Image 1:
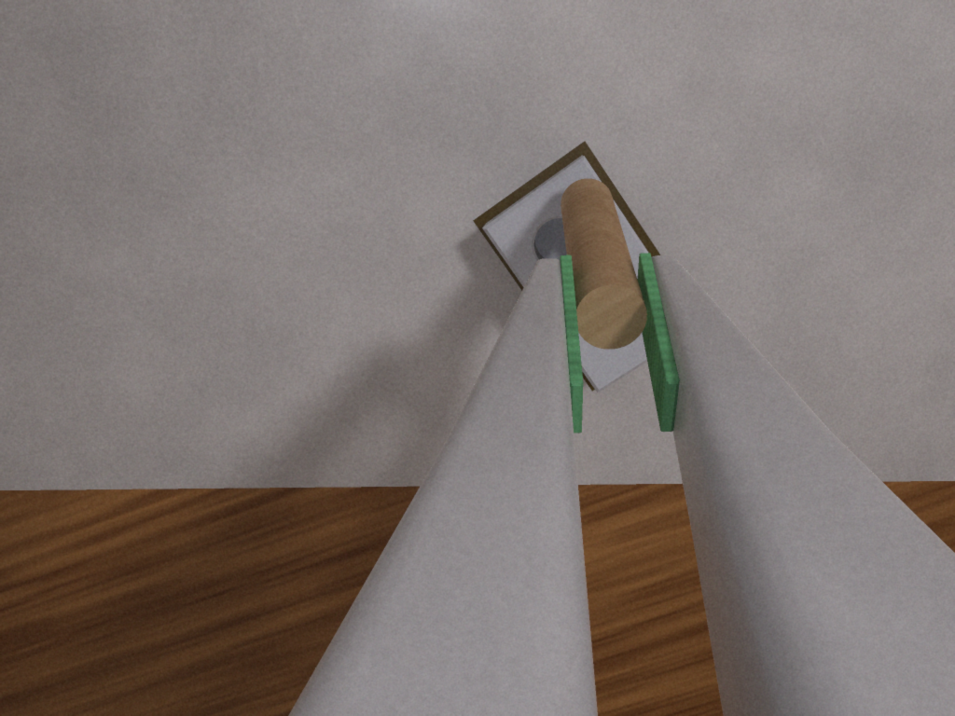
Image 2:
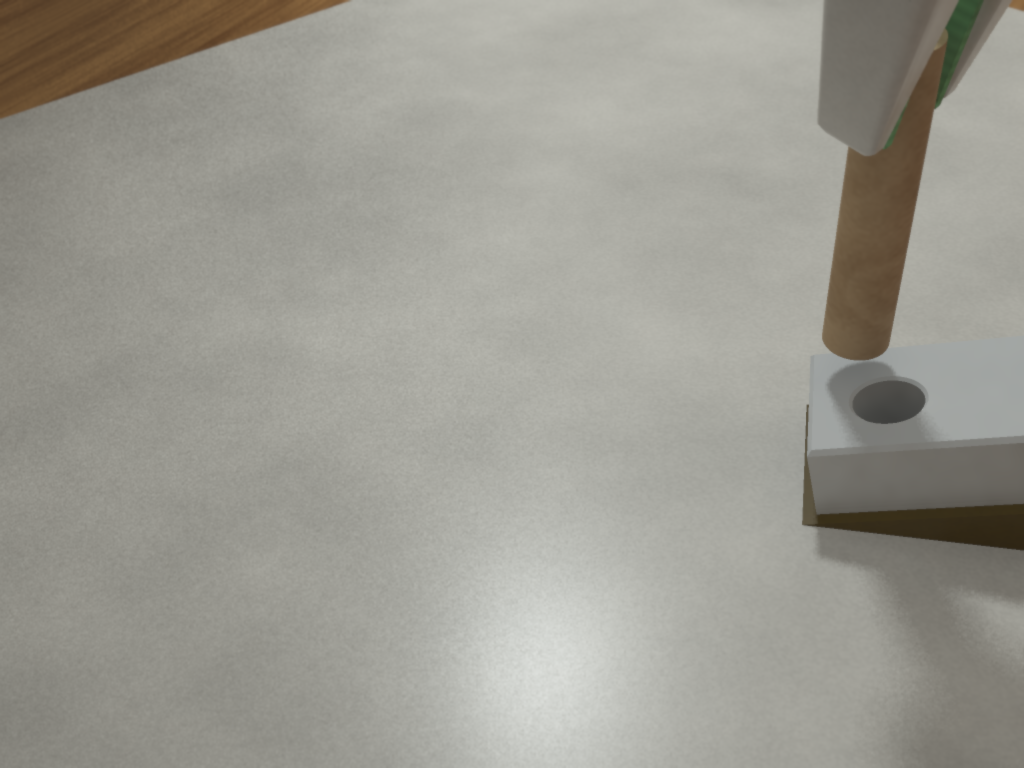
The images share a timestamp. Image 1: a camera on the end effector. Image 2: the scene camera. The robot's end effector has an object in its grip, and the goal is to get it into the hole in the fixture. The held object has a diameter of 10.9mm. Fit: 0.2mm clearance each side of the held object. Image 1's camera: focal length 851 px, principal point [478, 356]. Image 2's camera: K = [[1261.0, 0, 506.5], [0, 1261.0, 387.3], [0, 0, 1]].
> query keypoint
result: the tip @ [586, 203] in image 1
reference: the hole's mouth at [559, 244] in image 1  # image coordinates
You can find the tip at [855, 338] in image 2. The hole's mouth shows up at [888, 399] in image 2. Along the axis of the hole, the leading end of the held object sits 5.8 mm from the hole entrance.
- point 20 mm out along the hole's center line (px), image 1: [561, 256]
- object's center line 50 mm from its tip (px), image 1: [607, 303]
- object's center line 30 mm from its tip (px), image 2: [880, 188]
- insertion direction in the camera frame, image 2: [0.26, 0.79, 0.56]
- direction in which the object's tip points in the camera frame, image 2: [0.07, 0.71, 0.70]
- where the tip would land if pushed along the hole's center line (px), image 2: [859, 366]
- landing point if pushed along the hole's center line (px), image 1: [585, 201]

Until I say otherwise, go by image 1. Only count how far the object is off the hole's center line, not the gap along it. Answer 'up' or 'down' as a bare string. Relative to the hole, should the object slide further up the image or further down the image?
down

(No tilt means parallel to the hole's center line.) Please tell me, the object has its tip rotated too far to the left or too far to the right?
Too far to the left.

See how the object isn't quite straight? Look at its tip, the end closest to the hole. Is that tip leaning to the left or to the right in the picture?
Left

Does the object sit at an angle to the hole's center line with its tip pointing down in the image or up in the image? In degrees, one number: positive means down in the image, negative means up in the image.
-14

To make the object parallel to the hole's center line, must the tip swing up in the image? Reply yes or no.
no
